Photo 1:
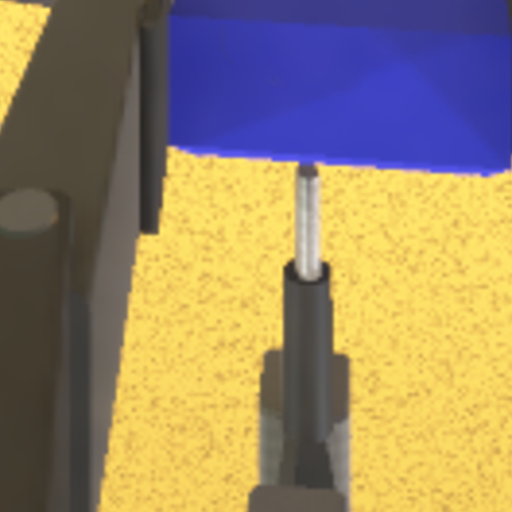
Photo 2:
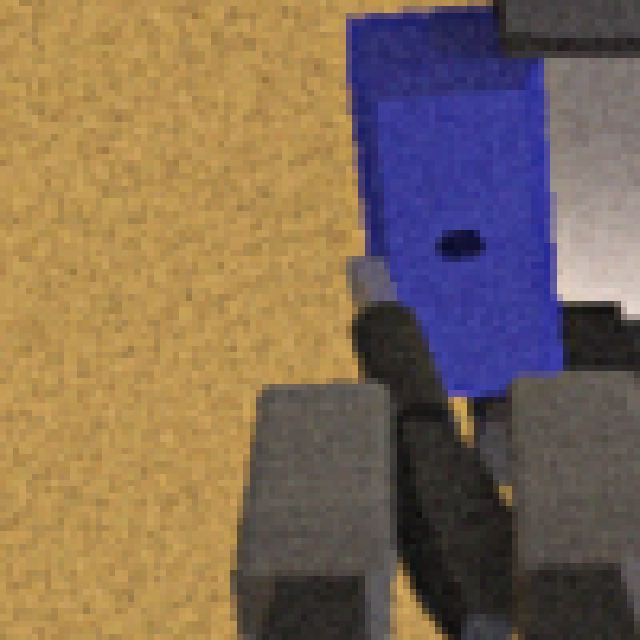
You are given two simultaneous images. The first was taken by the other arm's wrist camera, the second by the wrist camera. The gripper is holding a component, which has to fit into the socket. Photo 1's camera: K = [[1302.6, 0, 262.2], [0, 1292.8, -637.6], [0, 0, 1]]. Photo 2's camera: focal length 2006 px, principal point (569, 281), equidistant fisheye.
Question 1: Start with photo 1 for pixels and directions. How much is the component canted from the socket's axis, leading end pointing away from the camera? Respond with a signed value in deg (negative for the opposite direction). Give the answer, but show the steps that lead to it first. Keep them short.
Leading end at (307, 170)
30 mm back along its center line: (307, 449)
If it were straight, that would be at (308, 422)
The difference has a component of 28.8 px nearer to the camera
At about 7.21 px/mm, that's 28.8 / 7.21 = 4.0 mm
Its tail end leans asin(4.0 / 30) = 8° that way, so its leading end points further from the camera
=> 8
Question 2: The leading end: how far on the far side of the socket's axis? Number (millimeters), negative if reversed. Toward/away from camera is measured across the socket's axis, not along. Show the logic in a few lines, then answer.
Photo 1: leading end at (307, 170), socket at (340, 127)
Photo 2: leading end at (364, 268), socket at (460, 246)
Let g be the gap along the axis, d the offset away from photo 1's camera, and s the offset to the right in photo 1
s ≈ -3.7 mm
In photo 1 it looks 4.5 mm out along the axis: 0.86 g - 0.52 d - 0.01 s = 4.5
In photo 2 it looks -8.5 mm across the axis (right is positive): -0.99 d - 0.11 s = -8.5
Solving: g = 10.6 mm, d = 9.0 mm
=> 9.0
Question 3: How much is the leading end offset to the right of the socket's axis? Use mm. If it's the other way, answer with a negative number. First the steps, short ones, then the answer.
Leading end at (307, 170), socket at (340, 127)
Gap along the axis ≈ 10.6 mm
Pushed straight in, it lands at (307, 80)
Its miss has a component of 33.0 px to the left
Scale that way ≈ 8.83 px/mm
Offset = 33.0 / 8.83 = 3.7 mm
=> -3.7
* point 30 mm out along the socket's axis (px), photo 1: (341, 396)
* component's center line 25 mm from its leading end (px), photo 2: (415, 421)
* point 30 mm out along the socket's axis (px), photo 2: (484, 421)
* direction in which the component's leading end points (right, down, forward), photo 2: [-0.24, -0.47, 0.85]
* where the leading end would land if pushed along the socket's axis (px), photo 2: (362, 213)
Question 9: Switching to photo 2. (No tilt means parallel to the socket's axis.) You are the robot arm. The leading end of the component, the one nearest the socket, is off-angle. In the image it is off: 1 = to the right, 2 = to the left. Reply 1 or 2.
2
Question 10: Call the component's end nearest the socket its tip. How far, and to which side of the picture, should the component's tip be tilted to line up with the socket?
8° to the right
